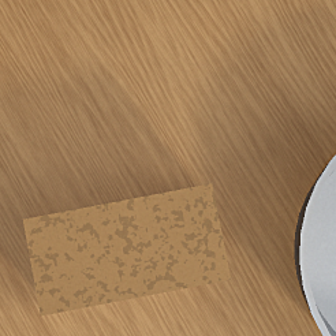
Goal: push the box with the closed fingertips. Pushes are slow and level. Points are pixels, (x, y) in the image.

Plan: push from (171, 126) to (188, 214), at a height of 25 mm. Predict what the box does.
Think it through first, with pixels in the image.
In the image, it goes mostly down.
The center of mass is at (124, 247).
The push's line passes right of the center of mass.
Pushing down, right of the center of mass, turns it clockwise.
Answer: It slides, and turns clockwise by about 15° (seen from above).
